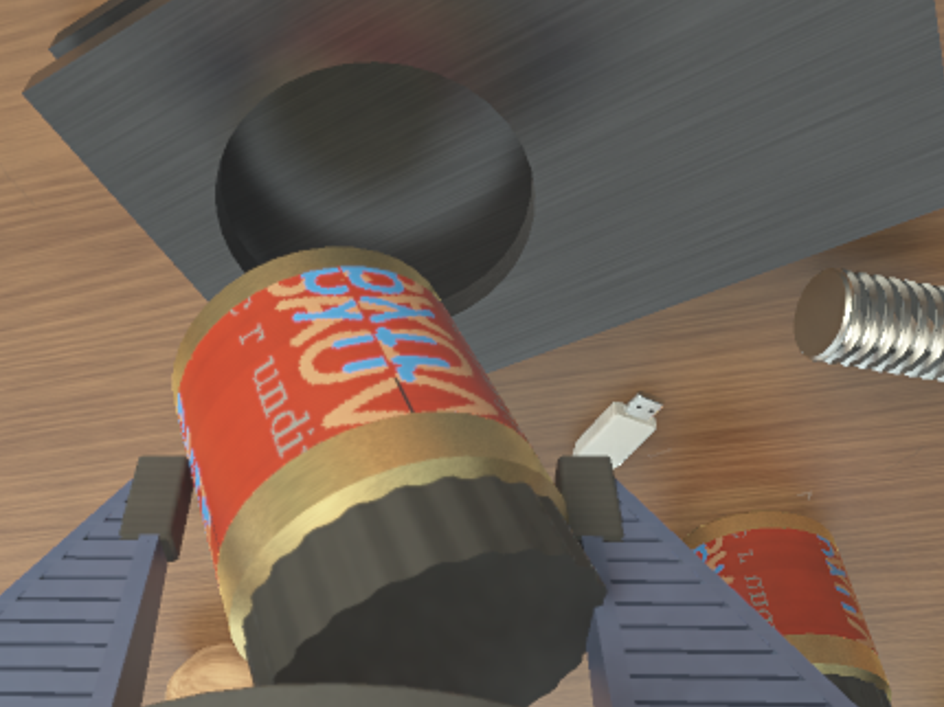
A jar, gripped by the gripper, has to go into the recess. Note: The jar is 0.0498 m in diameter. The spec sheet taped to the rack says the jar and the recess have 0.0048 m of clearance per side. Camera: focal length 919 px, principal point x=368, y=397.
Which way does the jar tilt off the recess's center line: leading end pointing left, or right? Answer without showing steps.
Left

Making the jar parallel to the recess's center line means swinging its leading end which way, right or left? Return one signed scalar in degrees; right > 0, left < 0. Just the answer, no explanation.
+20

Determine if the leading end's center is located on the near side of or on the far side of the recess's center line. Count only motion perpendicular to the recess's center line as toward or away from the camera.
Far side

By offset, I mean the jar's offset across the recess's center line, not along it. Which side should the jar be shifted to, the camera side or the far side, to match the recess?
The camera side, 13.9 mm.

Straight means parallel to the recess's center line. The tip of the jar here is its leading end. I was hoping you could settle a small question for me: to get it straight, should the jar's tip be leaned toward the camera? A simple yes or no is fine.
Yes

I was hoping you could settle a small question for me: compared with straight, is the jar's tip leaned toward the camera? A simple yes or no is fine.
No

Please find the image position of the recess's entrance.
x=374, y=213

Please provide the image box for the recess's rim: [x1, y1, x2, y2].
[215, 63, 535, 331]

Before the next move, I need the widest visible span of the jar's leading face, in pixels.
259

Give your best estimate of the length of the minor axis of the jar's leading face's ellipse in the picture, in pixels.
190

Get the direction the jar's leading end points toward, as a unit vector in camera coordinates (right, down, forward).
[-0.31, -0.65, 0.69]

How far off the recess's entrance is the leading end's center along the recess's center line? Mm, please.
26.4 mm

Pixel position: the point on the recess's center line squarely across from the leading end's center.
x=369, y=306

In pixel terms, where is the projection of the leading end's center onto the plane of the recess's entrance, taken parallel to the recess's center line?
x=322, y=268

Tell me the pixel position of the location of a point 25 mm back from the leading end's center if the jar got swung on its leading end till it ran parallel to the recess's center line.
x=299, y=470

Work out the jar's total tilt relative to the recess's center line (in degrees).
20
